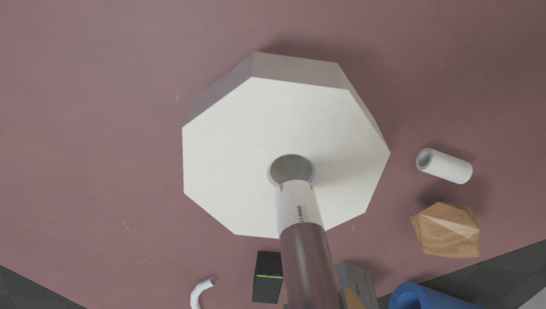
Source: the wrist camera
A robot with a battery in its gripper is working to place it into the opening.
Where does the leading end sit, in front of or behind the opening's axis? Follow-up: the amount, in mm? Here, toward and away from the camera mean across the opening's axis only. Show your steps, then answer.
Leading end at (294, 194), opening at (291, 173)
Gap along the axis ≈ 10.7 mm
Pushed straight in, it lands at (293, 178)
Its miss has a component of 5.2 px away from the viewer
Scale that way ≈ 1.65 px/mm
Offset = 5.2 / 1.65 = 3.2 mm
Final answer: 3.2 mm behind
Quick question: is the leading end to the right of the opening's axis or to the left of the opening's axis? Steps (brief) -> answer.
Leading end at (294, 194), opening at (291, 173)
Gap along the axis ≈ 10.7 mm
Pushed straight in, it lands at (293, 178)
Its miss has a component of 1.8 px to the right
Scale that way ≈ 2.15 px/mm
Offset = 1.8 / 2.15 = 0.8 mm
Final answer: right
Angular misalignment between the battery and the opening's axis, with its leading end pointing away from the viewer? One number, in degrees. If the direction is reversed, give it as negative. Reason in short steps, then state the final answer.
If it were straight, the battery would be seen about 43° from end-on
It's seen about 47° from end-on
Its tail end leans 47 - 43 = 4° away from the viewer, so its leading end points toward the viewer
Final answer: -4
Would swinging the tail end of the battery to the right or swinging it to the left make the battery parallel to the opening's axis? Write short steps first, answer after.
Leading end at (294, 194)
30 mm back along its center line: (305, 252)
If it were straight, that would be at (297, 249)
The difference has a component of 7.7 px to the right
At about 2.71 px/mm, that's 7.7 / 2.71 = 2.8 mm
Its tail end leans asin(2.8 / 30) = 5° that way, so its leading end points to the left
Final answer: left
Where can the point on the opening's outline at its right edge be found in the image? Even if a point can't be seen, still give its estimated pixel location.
(312, 172)
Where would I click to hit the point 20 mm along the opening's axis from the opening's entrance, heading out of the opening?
(292, 203)
